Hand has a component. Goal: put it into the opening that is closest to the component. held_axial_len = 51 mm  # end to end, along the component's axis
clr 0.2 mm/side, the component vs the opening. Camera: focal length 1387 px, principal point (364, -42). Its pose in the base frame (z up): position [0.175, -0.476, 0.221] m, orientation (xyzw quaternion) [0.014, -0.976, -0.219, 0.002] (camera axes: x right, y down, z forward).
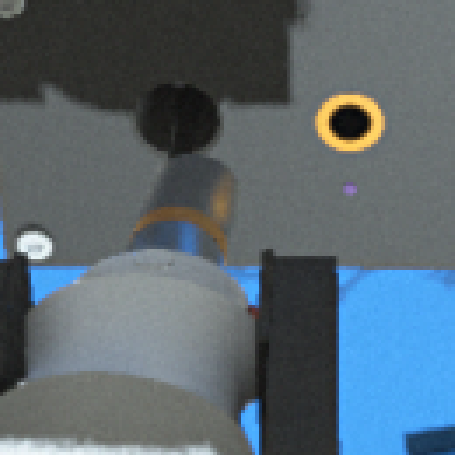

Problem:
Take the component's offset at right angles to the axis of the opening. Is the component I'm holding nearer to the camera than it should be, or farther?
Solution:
It's nearer than it should be.
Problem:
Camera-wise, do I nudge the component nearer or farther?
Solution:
farther
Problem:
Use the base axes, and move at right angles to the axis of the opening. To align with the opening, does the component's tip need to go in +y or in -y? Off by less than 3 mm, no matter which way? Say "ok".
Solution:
ok
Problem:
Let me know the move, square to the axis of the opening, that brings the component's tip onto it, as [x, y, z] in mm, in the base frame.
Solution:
[5.6, 1.8, 0.0]
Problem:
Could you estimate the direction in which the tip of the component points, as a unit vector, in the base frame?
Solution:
[-0.07, -0.02, -1.00]
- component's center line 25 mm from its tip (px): (162, 304)
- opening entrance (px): (177, 121)
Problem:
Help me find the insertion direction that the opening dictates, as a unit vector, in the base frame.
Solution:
[0.00, 0.00, -1.00]
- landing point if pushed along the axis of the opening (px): (212, 112)
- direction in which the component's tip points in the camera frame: [0.07, -0.44, 0.89]
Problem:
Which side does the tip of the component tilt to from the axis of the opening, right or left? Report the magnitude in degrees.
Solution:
3.8° right
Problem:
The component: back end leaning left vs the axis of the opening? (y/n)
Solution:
yes
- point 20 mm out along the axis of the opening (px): (160, 194)
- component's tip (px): (197, 189)
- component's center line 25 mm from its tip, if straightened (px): (175, 301)
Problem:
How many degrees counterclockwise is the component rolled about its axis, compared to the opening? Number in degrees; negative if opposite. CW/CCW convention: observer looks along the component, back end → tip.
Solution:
0.4
